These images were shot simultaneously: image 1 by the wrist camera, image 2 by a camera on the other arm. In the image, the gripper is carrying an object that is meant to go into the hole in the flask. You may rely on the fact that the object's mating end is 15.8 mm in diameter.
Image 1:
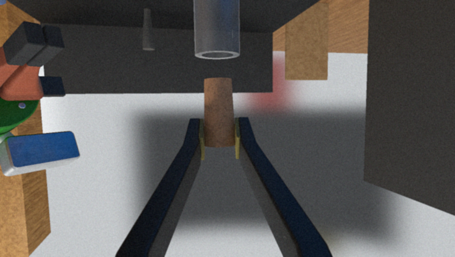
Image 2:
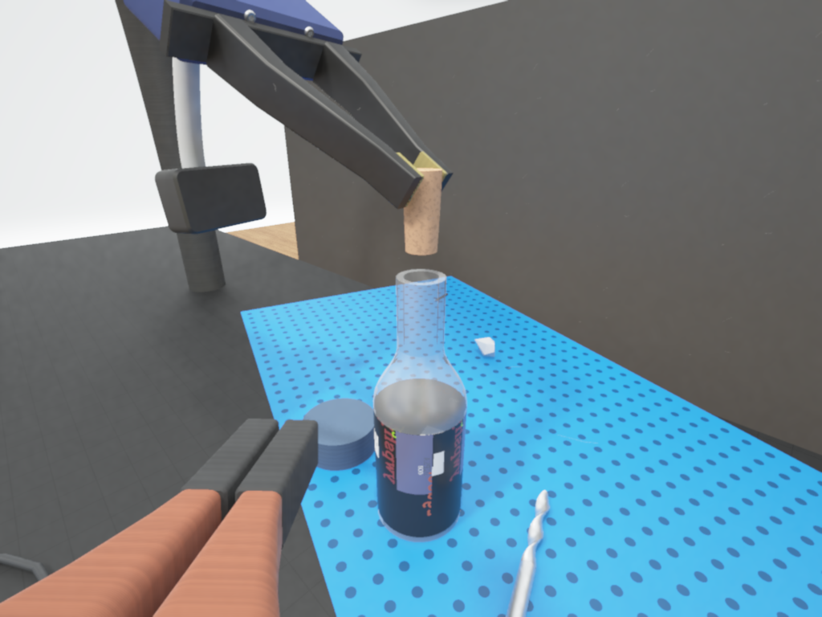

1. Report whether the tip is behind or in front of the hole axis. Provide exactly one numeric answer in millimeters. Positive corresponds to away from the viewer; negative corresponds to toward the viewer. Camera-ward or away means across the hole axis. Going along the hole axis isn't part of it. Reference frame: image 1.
0.0

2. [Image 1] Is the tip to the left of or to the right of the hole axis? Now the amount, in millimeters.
0.0 mm
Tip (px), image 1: (217, 79)
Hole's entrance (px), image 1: (217, 55)
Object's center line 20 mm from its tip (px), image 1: (219, 117)
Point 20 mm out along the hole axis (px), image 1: (218, 93)
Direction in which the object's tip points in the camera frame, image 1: [-0.03, -1.00, -0.09]
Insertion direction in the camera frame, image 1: [-0.02, -1.00, -0.09]
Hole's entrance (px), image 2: (421, 276)
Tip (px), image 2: (421, 250)
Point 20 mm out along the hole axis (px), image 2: (421, 234)
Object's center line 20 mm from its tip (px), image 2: (421, 205)
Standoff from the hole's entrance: 12.3 mm
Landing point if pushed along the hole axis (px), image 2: (421, 276)
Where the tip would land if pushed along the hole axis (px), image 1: (217, 55)
